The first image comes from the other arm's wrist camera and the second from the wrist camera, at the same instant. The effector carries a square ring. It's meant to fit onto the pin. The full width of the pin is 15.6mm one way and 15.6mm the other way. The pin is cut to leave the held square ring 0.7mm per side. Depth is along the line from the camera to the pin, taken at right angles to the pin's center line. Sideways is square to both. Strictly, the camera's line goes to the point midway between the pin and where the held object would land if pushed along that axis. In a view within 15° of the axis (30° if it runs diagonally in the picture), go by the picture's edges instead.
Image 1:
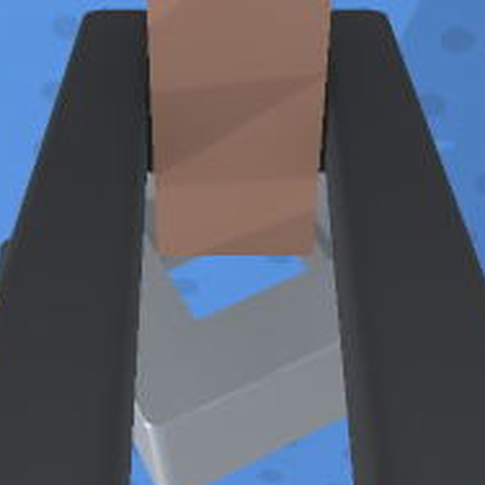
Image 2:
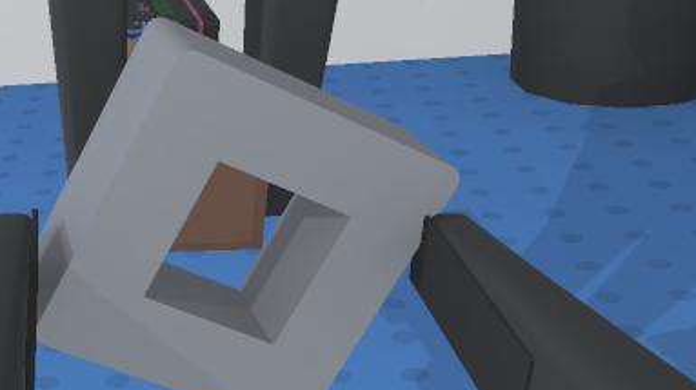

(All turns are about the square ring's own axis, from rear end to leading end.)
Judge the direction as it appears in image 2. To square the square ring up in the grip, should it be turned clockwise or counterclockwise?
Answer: counterclockwise

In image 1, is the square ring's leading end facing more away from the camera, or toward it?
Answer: toward
